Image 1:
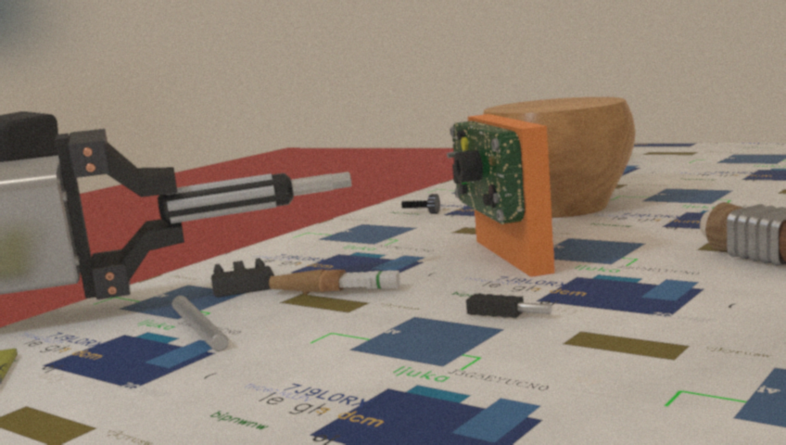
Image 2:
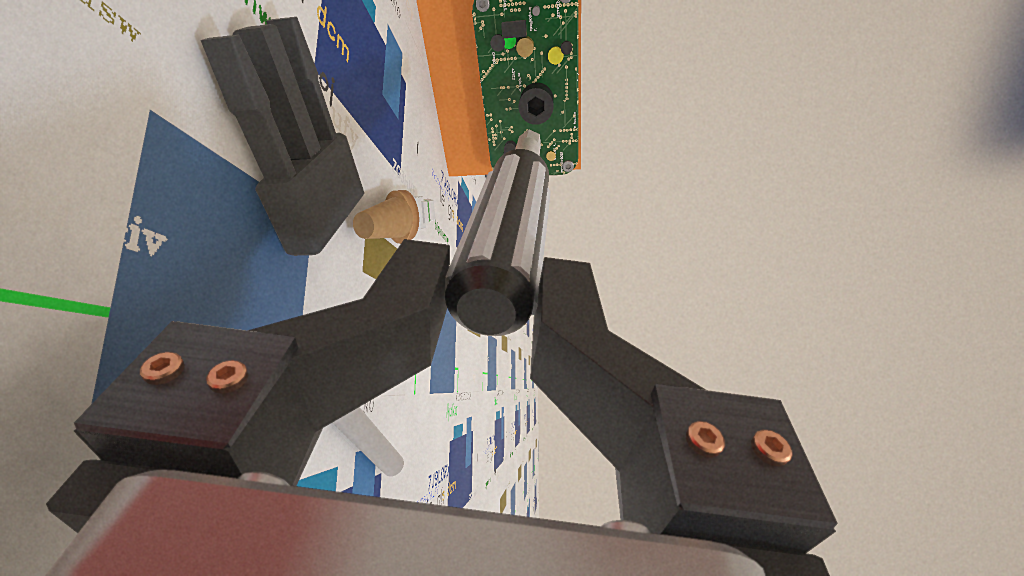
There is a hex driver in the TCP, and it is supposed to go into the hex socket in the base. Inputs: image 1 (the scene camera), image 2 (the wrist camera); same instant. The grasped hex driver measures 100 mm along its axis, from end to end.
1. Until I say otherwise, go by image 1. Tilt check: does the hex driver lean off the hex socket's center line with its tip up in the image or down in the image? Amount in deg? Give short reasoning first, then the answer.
Tip at (350, 179)
50 mm back along its center line: (256, 193)
If it were straight, that would be at (256, 190)
The difference has a component of 2.5 px down in the image
At about 1.91 px/mm, that's 2.5 / 1.91 = 1.3 mm
Its tail end leans asin(1.3 / 50) = 1° that way, so its tip points up in the image
Answer: 1° up
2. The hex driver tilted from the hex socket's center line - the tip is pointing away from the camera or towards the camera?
towards
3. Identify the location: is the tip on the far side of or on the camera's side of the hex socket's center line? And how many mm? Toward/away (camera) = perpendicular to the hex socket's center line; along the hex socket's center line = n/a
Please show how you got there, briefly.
Image 1: tip at (350, 179), hex socket at (458, 167)
Image 2: tip at (530, 140), hex socket at (535, 106)
Let g be the gap along the axis, d the offset away from image 1's camera, and s the offset downward in image 1
s ≈ -1.1 mm
In image 1 it looks 57.7 mm out along the axis: 0.96 g + 0.27 d = 57.7
In image 2 it looks 11.7 mm out along the axis: 0.26 g - 0.9 d + 0.34 s = 11.7
Solving: g = 59.1 mm, d = 3.7 mm
Answer: 3.7 mm to the far side
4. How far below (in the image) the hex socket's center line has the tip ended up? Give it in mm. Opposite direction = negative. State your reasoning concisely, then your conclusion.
Tip at (350, 179), hex socket at (458, 167)
Gap along the axis ≈ 58.9 mm
Pushed straight in, it lands at (456, 166)
Its miss has a component of 2.0 px up in the image
Scale that way ≈ 1.84 px/mm
Offset = 2.0 / 1.84 = 1.1 mm
Answer: -1.1
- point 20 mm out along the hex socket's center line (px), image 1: (422, 172)
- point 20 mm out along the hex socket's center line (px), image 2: (534, 119)
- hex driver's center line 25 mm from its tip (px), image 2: (523, 165)
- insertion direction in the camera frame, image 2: [0.09, -0.61, 0.79]
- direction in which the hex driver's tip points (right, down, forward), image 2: [0.12, -0.59, 0.80]
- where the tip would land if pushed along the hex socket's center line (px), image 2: (536, 98)
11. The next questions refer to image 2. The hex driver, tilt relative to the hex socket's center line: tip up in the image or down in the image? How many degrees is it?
1° down
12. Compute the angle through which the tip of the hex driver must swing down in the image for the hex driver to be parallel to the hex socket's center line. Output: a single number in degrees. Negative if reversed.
-1
